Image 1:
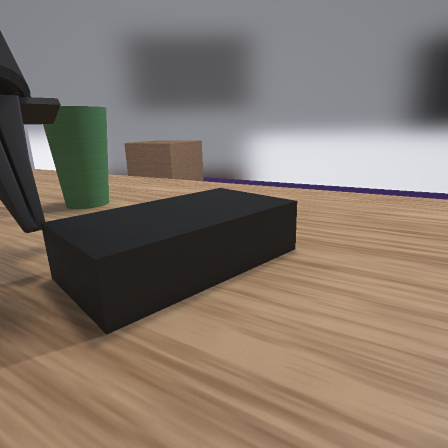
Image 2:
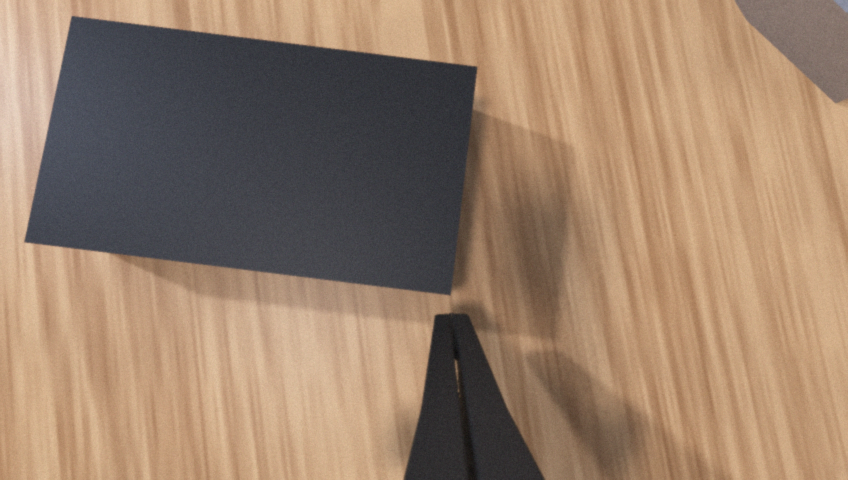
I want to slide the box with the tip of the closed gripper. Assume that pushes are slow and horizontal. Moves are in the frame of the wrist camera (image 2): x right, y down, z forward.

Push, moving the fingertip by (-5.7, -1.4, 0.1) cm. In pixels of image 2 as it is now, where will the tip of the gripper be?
(266, 271)

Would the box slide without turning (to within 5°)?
Yes

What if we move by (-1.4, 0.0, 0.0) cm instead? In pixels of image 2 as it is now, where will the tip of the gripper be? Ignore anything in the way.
(406, 318)

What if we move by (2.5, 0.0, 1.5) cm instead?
(521, 310)

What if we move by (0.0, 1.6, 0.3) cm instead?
(450, 369)

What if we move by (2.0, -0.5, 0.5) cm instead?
(514, 300)
